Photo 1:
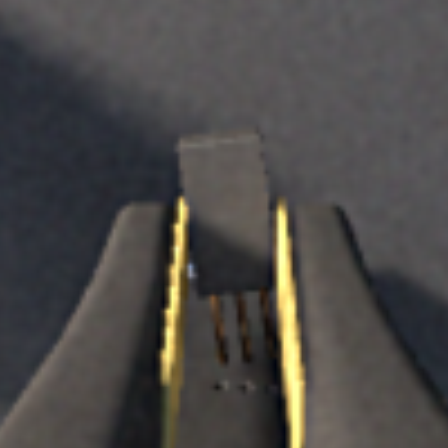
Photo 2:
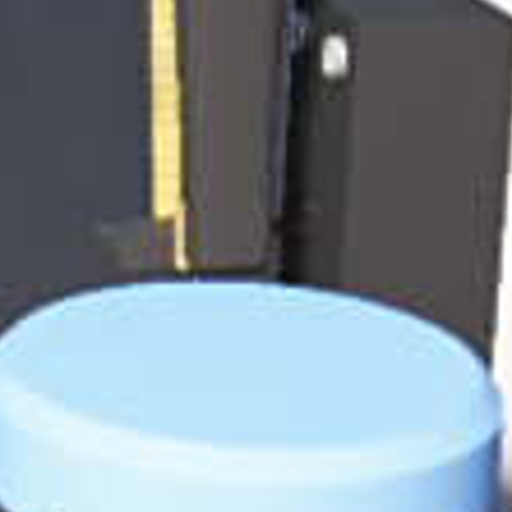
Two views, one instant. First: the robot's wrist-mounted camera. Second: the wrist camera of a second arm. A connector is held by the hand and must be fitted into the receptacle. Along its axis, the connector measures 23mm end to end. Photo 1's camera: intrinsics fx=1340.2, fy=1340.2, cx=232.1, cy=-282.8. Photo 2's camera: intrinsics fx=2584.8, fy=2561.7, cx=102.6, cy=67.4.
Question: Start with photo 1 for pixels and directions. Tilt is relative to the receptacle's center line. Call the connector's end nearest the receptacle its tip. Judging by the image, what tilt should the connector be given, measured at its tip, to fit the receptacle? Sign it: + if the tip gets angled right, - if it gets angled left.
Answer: -7°
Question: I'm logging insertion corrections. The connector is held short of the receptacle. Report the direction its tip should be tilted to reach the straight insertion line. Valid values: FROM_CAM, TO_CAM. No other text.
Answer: FROM_CAM
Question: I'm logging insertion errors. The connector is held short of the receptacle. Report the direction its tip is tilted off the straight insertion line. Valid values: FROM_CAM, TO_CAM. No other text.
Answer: TO_CAM
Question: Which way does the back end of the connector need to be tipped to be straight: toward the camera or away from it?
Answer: The back end needs to be tipped toward the camera.
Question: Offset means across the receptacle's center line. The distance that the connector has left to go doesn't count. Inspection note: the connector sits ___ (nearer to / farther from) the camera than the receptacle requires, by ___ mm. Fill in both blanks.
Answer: Farther from, 2.4 mm
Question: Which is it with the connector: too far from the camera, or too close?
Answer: Too far from the camera, 2.4 mm.
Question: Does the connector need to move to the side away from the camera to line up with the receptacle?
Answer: No
